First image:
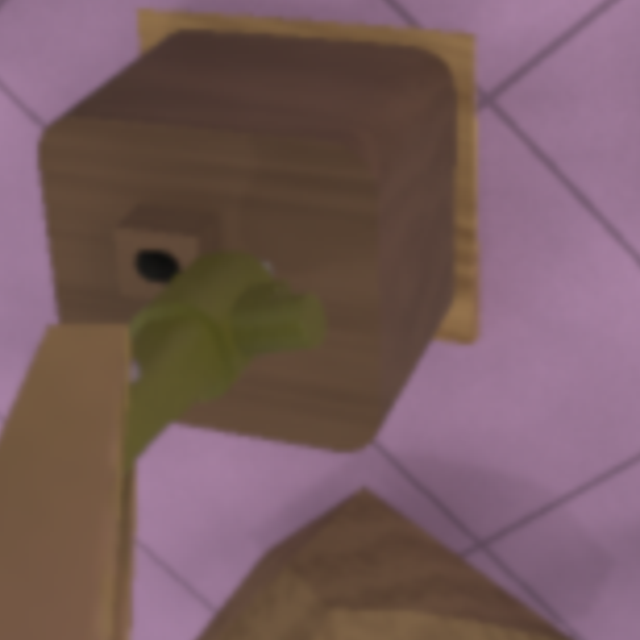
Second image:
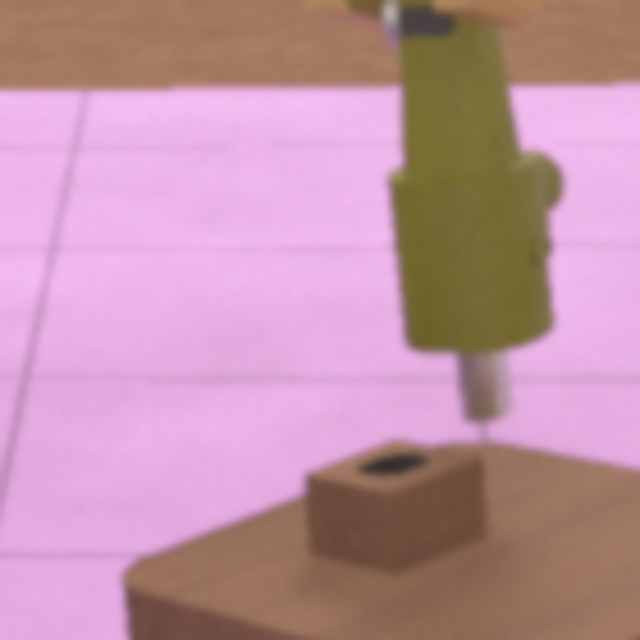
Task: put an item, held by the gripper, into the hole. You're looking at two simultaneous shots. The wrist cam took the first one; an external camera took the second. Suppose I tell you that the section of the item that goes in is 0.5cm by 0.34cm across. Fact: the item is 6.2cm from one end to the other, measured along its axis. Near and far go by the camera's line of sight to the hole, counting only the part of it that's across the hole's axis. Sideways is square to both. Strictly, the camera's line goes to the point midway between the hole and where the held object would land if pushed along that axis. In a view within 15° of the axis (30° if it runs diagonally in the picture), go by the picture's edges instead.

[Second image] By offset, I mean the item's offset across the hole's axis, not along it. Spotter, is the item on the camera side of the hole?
No
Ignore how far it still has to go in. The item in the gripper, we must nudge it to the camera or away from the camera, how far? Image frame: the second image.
To the camera, 9.7 mm.
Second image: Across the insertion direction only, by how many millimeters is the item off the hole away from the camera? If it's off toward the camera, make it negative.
+9.7 mm
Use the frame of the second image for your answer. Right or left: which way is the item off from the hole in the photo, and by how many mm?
Right, 7.3 mm
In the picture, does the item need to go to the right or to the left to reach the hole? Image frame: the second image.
It needs to go to the left.
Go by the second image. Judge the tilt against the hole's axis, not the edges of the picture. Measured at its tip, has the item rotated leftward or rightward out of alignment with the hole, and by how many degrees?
Rightward, 2.2°
